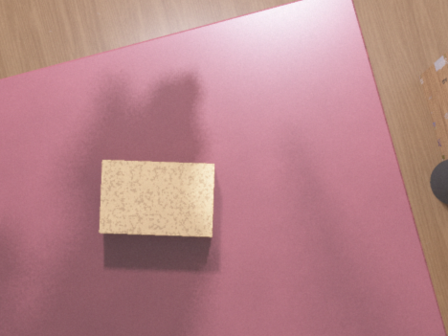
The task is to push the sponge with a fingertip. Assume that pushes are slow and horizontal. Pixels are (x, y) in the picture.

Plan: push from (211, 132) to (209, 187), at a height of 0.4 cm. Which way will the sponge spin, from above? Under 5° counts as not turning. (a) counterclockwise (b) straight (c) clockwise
c
